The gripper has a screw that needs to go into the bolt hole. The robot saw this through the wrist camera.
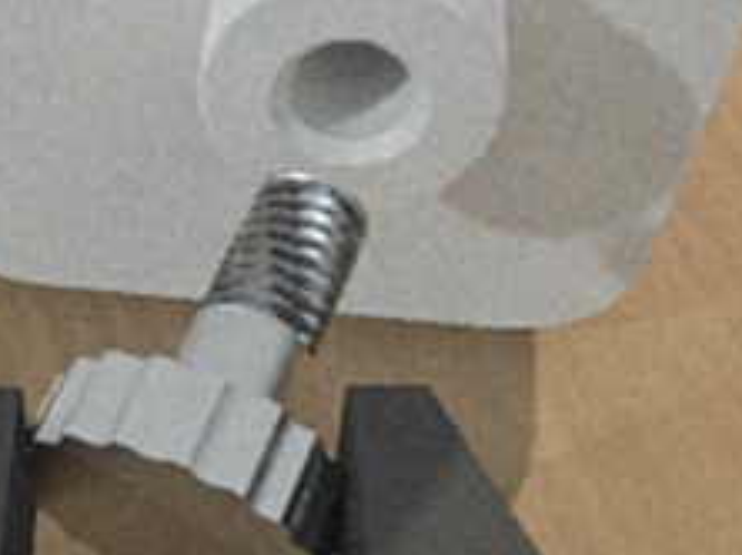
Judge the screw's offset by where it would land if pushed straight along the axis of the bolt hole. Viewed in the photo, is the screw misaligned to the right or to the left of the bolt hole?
Left
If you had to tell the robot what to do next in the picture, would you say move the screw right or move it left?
I'd say move it right.
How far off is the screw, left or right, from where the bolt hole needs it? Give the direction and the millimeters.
2.1 mm left
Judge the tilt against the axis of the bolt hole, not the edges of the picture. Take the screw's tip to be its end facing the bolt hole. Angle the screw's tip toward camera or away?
away
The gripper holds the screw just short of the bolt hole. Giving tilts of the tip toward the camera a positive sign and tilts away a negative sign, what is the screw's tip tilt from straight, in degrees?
+6.6°
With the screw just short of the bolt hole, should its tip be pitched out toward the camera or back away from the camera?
Back away from the camera
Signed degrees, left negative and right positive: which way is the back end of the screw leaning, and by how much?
-15.9°
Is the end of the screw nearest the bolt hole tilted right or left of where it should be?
right
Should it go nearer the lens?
Yes
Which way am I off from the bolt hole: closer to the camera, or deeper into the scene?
Deeper into the scene.
